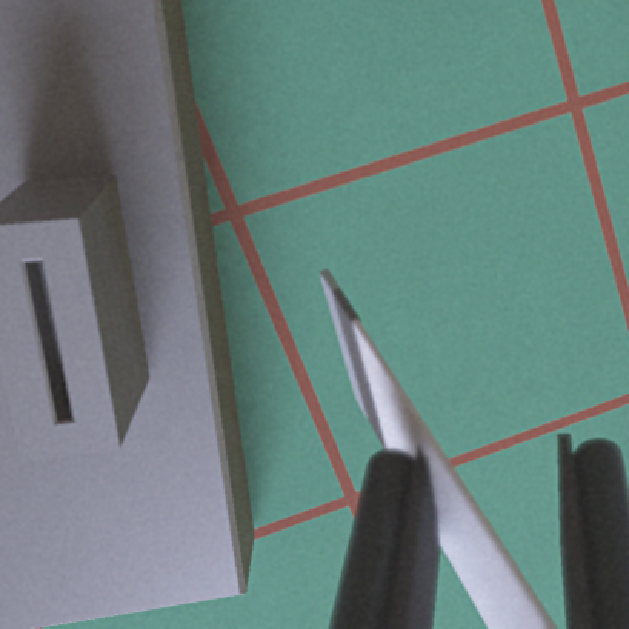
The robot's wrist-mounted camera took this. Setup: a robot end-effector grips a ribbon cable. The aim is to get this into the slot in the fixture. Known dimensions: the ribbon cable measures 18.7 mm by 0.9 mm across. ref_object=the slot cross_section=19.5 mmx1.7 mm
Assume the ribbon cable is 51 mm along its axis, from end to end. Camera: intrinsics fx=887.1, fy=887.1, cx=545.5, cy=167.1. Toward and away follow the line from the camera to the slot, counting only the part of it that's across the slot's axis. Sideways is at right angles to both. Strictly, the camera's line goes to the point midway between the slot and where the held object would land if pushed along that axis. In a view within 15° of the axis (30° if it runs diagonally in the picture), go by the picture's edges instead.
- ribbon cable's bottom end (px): x=342, y=336
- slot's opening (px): x=48, y=344
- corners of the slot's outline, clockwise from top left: x=23, y=262, x=40, y=261, x=72, y=420, x=55, y=422
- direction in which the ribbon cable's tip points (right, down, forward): [-0.50, -0.40, 0.77]
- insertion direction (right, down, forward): [-0.21, -0.28, 0.94]
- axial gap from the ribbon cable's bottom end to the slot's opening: 5 mm
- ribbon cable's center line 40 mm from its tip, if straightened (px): x=339, y=597
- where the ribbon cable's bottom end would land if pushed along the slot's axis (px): x=342, y=317
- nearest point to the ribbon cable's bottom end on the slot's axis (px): x=33, y=366
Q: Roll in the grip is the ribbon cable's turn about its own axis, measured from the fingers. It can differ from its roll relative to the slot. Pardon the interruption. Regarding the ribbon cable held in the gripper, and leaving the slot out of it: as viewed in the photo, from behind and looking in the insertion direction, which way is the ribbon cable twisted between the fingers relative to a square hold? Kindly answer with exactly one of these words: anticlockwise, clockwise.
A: anticlockwise
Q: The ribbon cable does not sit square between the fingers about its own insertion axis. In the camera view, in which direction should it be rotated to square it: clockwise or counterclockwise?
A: Clockwise
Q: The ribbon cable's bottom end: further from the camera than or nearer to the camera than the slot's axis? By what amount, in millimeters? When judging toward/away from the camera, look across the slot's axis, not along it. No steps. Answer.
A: nearer, 12 mm
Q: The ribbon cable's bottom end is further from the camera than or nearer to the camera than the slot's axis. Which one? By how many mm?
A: nearer, 12 mm
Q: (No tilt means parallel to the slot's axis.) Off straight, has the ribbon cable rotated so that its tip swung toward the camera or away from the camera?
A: Toward the camera
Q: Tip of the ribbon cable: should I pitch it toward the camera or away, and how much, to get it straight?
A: Away, 2°
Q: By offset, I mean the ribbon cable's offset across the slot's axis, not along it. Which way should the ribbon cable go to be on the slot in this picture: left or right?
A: left
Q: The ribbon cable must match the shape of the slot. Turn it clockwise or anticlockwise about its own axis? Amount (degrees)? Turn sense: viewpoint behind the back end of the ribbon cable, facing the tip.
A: clockwise, 9°
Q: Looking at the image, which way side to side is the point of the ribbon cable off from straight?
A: Left
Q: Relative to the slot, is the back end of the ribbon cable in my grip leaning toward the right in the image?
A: Yes
